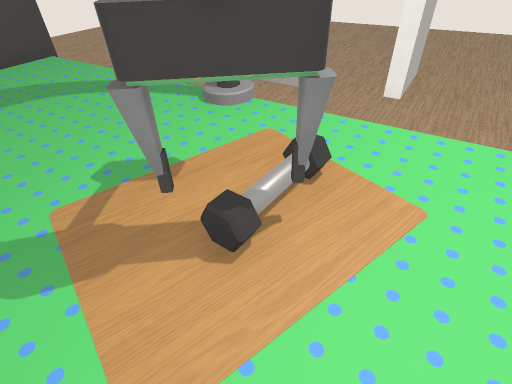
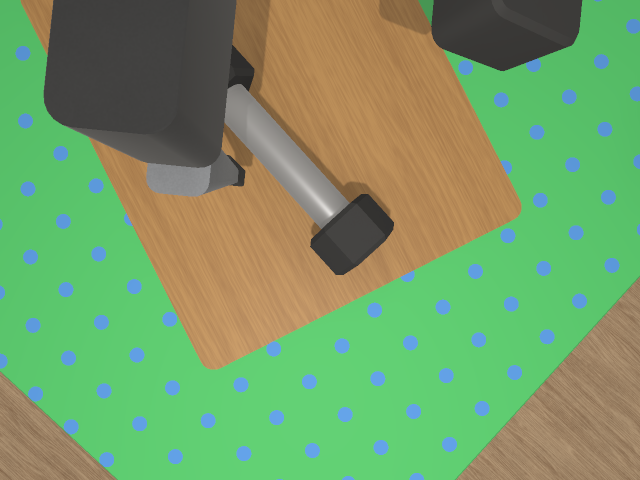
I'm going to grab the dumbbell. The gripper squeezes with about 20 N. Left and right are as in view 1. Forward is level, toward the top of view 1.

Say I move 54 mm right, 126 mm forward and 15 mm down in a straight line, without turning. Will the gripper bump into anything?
Yes.
